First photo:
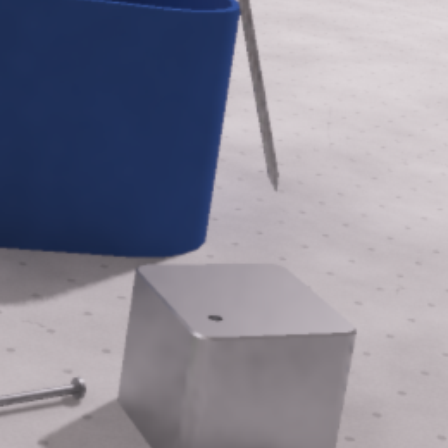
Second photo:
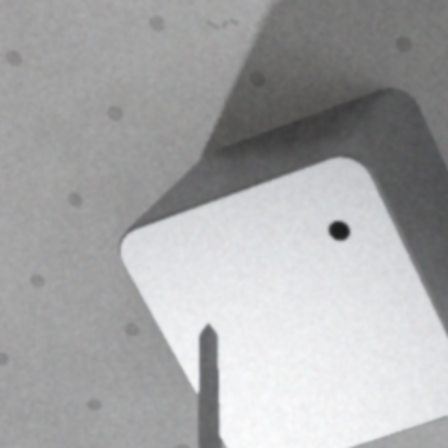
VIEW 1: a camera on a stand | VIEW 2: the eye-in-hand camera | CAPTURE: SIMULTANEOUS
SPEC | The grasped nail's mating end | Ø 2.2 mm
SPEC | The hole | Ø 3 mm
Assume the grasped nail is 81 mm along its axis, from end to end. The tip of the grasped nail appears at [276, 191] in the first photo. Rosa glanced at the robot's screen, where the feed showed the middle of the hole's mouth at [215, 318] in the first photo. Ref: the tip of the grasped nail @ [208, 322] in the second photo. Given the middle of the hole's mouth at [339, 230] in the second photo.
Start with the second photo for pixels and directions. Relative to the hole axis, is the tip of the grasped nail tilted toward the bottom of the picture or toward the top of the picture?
Up

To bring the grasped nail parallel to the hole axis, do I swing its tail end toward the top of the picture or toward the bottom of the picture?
Up

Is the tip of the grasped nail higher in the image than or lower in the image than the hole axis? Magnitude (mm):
0 mm

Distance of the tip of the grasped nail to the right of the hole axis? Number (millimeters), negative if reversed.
-8

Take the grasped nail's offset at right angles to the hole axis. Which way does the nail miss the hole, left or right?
left

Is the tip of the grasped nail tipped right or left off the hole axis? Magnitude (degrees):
18° left

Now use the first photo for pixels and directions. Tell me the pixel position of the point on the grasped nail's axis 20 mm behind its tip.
[259, 92]

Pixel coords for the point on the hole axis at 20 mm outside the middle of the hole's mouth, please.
[230, 223]

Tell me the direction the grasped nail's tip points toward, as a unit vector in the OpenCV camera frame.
[0.16, 0.97, 0.21]

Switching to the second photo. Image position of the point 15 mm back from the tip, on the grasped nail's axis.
[209, 391]

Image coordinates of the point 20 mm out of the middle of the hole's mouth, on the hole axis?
[298, 294]

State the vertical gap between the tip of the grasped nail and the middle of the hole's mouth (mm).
28

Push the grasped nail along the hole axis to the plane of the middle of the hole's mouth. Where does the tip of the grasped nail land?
[277, 231]

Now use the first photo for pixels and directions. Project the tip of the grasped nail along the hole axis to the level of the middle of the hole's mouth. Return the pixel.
[254, 322]

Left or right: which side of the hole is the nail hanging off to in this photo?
right

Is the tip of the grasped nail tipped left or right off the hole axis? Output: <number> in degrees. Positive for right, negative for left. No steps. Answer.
18
